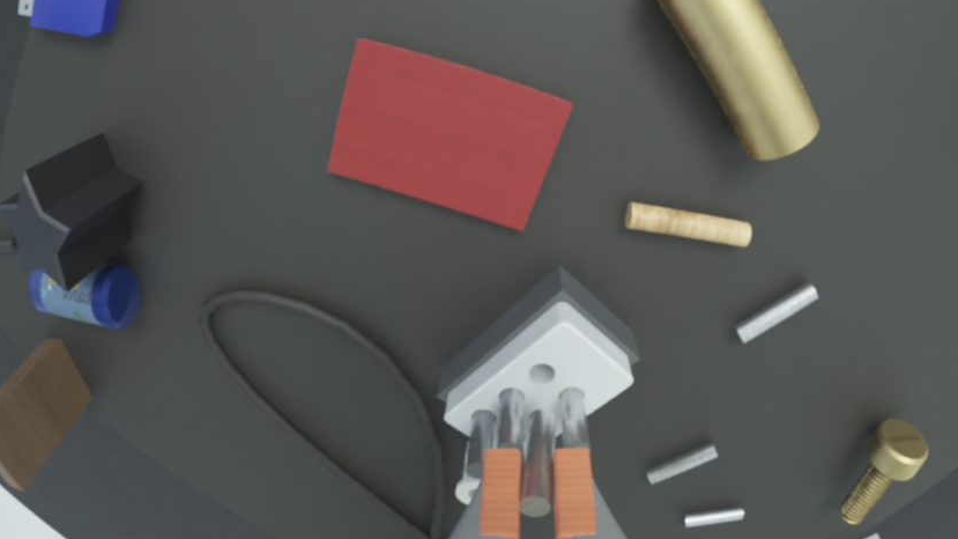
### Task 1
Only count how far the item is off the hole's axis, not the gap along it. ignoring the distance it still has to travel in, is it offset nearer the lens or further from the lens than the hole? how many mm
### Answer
further from the lens, 3.9 mm

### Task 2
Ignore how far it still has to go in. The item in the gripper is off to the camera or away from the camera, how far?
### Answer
Away from the camera, 3.9 mm.

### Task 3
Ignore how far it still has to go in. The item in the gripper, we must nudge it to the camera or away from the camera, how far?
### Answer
To the camera, 3.9 mm.

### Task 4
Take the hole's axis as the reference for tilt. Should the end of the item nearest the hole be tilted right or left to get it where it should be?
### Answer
left

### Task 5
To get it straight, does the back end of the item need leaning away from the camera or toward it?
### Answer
Away from the camera
